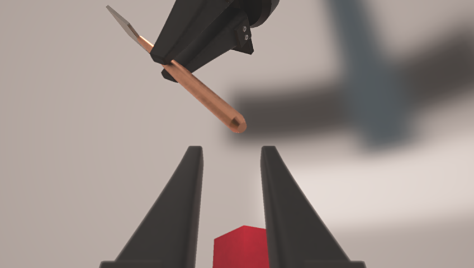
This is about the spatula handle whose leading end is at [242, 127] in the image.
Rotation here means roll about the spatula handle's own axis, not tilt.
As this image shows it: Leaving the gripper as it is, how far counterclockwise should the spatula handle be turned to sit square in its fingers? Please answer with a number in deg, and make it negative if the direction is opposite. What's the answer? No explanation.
-6
